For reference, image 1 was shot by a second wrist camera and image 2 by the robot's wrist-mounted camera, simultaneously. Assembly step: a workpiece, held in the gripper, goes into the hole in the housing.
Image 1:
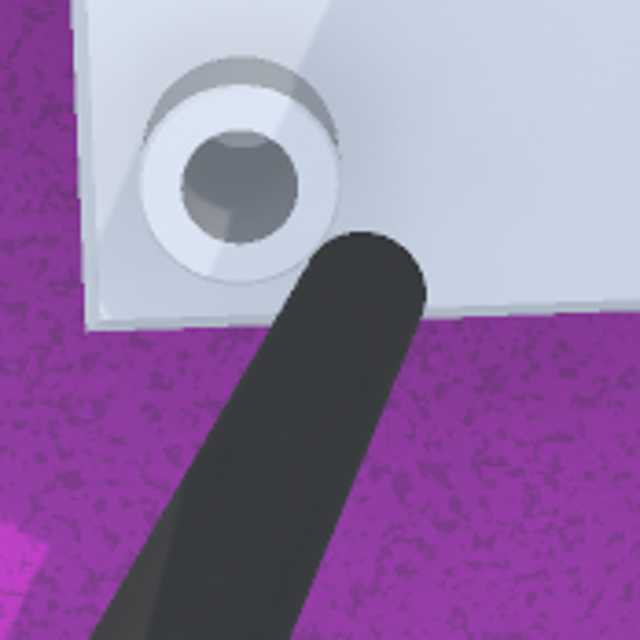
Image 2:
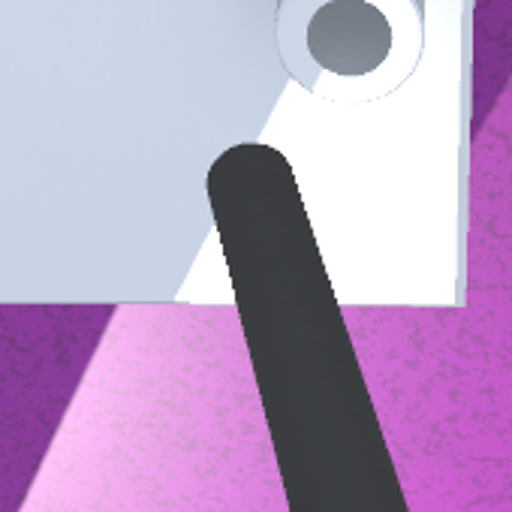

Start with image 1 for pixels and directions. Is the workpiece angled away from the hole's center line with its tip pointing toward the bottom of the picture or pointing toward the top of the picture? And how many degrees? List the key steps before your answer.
Tip at [364, 291]
30 mm back along its center line: [269, 482]
If it were straight, that would be at [389, 453]
The difference has a component of 31.3 px toward the bottom of the picture
At about 18.48 px/mm, that's 31.3 / 18.48 = 1.7 mm
Its back end leans asin(1.7 / 30) = 3° that way, so its tip points toward the top of the picture
Final answer: Up, 3 degrees
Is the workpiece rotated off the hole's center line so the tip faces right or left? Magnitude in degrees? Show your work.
Tip at [364, 291]
30 mm back along its center line: [269, 482]
If it were straight, that would be at [389, 453]
The difference has a component of 119.0 px left
At about 19.33 px/mm, that's 119.0 / 19.33 = 6.2 mm
Its back end leans asin(6.2 / 30) = 12° that way, so its tip points right
Final answer: Right, 12 degrees
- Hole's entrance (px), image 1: [239, 187]
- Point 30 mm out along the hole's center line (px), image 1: [235, 297]
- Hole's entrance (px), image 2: [349, 37]
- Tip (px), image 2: [250, 182]
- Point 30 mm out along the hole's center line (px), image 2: [339, 186]
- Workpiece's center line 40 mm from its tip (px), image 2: [323, 424]
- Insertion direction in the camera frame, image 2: [0.00, -0.62, 0.79]
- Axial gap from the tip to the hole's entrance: 29.6 mm
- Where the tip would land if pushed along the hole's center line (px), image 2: [270, 36]
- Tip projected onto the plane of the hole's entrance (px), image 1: [347, 184]
